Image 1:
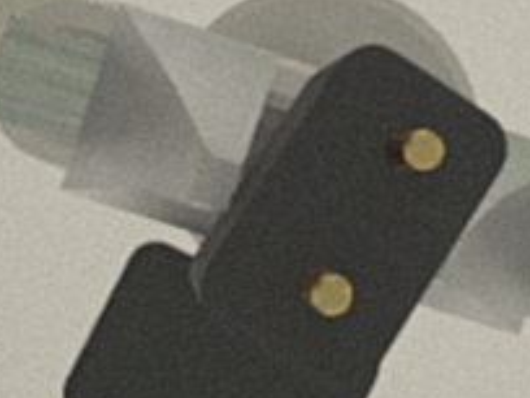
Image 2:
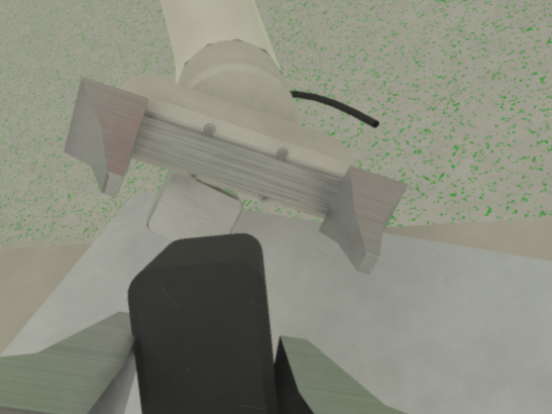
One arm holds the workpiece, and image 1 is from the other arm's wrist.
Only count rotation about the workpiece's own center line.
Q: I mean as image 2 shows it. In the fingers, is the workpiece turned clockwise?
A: No
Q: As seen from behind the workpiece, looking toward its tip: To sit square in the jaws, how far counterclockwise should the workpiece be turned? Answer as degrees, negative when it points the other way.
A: -15
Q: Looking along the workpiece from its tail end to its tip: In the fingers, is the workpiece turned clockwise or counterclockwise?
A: Counterclockwise
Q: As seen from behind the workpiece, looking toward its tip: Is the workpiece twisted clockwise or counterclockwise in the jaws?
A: Counterclockwise
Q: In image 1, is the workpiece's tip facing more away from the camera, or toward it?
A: Toward
